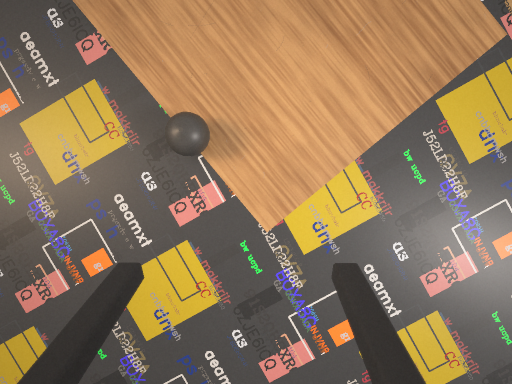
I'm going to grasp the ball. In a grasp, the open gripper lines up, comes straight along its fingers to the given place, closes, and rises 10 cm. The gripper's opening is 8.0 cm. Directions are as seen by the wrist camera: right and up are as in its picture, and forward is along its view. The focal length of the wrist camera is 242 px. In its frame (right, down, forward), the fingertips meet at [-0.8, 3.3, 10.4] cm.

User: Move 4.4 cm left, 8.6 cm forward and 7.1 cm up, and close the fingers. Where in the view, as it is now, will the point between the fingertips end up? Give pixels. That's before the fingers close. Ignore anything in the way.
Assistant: [189, 142]

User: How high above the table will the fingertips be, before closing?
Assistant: 1.3 cm

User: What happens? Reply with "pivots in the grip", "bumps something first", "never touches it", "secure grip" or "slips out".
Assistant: secure grip

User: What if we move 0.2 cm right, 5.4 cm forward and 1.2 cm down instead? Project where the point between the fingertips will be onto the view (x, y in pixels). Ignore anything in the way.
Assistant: [246, 260]

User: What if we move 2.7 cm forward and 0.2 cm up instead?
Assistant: [241, 249]

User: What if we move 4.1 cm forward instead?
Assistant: [242, 247]

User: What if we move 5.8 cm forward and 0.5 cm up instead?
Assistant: [243, 233]

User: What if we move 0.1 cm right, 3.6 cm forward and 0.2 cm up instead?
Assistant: [243, 246]

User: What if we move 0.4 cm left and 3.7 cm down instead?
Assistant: [228, 354]

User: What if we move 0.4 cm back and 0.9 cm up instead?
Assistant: [236, 250]

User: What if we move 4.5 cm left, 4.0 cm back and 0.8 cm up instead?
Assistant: [55, 286]
